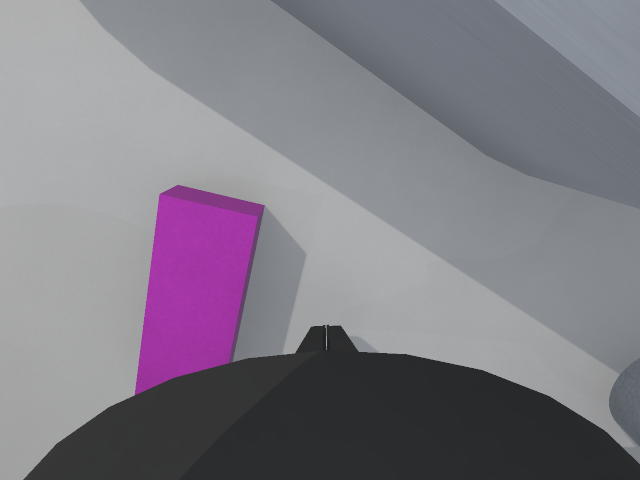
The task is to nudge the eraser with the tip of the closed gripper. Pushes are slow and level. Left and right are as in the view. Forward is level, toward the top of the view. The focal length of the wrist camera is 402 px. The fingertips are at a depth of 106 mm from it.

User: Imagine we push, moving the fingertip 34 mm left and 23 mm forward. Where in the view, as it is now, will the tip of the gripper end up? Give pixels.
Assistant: (187, 252)

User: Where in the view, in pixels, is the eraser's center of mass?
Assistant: (198, 302)

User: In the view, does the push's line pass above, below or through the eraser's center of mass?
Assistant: Above it

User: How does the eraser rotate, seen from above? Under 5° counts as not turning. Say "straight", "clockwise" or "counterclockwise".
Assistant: counterclockwise
